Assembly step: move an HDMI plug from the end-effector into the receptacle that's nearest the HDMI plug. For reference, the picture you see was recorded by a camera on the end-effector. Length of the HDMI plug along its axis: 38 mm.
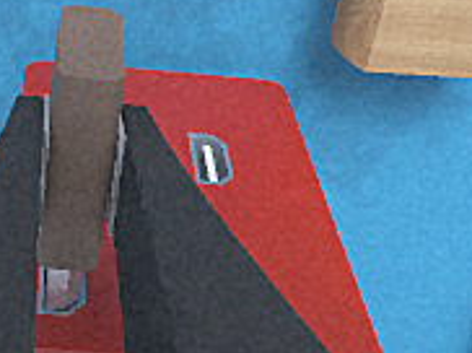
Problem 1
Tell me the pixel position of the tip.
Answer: (61,276)
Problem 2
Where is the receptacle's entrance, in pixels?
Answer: (62,277)
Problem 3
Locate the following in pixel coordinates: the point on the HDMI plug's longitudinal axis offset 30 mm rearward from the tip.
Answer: (84,97)
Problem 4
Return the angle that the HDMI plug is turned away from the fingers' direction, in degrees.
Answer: 77.4°
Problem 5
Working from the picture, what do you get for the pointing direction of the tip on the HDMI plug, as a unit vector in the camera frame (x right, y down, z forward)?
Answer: [-0.08, 0.80, 0.59]
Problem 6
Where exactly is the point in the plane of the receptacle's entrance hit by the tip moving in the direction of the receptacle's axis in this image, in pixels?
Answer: (61,277)
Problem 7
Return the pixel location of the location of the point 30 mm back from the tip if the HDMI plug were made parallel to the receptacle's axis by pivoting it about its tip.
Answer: (83,95)
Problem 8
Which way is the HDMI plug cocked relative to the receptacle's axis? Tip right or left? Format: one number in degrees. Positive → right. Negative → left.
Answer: -0.2
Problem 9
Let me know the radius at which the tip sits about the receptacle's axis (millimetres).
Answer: 0.1 mm
